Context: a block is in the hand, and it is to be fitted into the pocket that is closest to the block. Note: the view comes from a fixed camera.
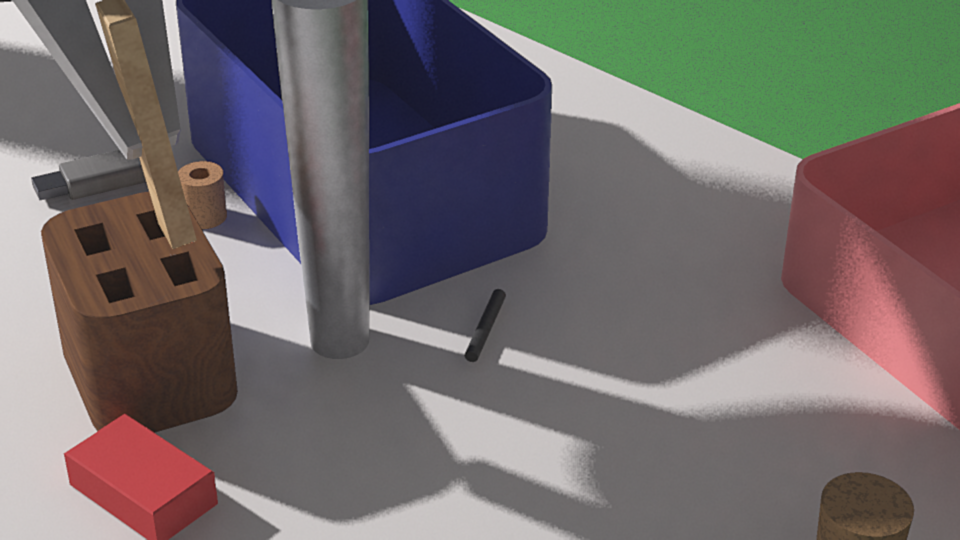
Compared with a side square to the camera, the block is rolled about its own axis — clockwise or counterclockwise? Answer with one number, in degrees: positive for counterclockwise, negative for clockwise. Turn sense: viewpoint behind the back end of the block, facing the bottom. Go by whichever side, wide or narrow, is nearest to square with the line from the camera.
7.9
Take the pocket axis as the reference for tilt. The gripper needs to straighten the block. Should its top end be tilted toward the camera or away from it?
away
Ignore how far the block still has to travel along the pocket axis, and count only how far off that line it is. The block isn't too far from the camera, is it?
Yes, it is.
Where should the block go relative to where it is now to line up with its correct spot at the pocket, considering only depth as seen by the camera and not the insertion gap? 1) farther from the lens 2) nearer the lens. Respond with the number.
2
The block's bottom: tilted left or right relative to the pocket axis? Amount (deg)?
Right, 6.7 degrees
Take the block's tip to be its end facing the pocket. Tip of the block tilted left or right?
Right
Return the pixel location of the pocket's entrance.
(181, 268)
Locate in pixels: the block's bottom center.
(178, 233)
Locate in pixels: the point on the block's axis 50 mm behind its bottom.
(142, 107)
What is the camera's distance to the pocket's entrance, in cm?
54.7 cm
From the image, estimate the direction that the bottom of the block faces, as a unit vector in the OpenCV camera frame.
[0.10, 0.75, 0.65]
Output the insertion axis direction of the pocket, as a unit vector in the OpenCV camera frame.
[0.00, 0.81, 0.59]
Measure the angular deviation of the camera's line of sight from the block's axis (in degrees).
52.6 degrees
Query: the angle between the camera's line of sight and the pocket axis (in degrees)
54.6 degrees
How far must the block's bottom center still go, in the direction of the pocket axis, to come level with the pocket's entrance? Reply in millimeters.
11 mm
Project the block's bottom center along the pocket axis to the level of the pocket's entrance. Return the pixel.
(181, 262)
